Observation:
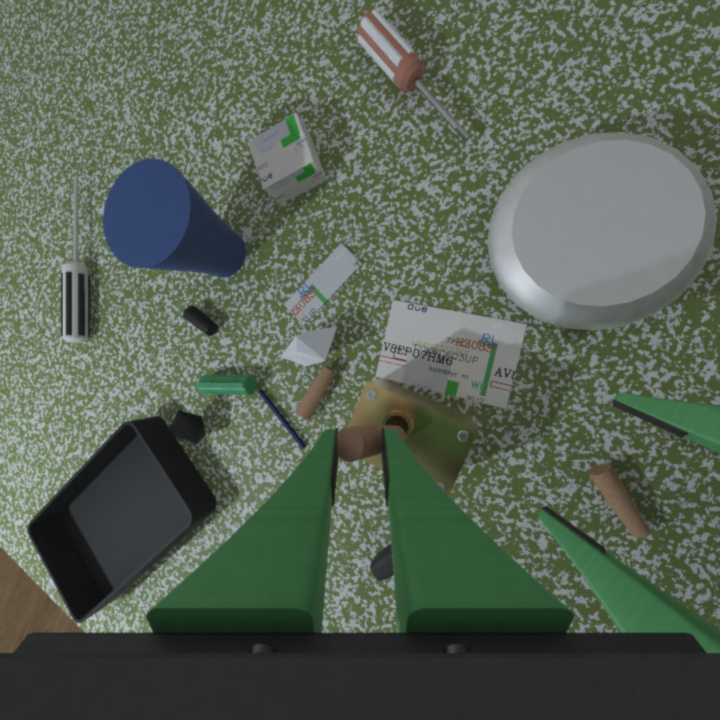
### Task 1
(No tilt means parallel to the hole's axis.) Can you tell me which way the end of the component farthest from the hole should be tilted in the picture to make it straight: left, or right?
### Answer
Right
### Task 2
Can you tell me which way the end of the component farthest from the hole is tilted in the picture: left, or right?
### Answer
Left
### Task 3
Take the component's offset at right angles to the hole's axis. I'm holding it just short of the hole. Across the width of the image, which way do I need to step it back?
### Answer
To the left.
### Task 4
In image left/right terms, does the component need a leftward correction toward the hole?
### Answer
Yes
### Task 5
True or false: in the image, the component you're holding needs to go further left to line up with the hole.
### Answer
True
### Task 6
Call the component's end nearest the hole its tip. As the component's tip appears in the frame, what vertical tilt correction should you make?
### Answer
Tip tilted up
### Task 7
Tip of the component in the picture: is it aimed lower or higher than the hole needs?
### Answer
lower
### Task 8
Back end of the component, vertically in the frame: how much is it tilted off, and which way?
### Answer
5.9°, up
